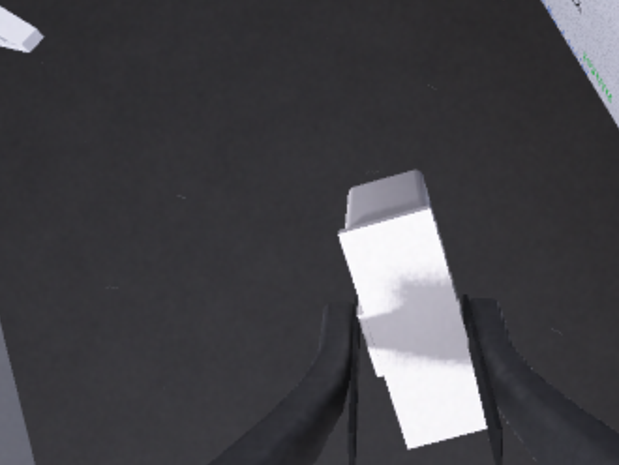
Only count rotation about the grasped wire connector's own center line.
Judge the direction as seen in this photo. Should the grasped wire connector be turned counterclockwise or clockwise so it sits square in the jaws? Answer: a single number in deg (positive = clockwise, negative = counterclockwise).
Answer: +15

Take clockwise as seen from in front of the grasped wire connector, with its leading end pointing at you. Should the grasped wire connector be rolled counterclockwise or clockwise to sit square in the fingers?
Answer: counterclockwise

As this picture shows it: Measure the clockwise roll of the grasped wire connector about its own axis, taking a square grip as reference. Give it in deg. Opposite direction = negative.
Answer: -15
